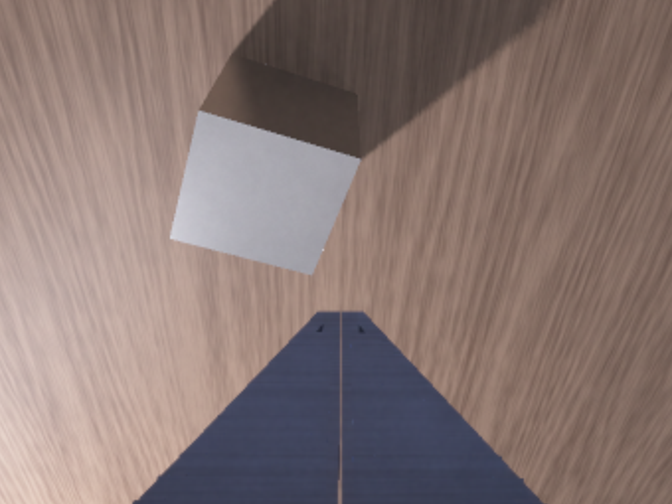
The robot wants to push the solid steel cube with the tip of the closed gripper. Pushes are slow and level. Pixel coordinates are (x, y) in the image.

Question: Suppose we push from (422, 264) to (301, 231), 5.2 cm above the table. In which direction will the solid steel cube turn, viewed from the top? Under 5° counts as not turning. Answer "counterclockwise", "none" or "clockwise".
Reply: clockwise
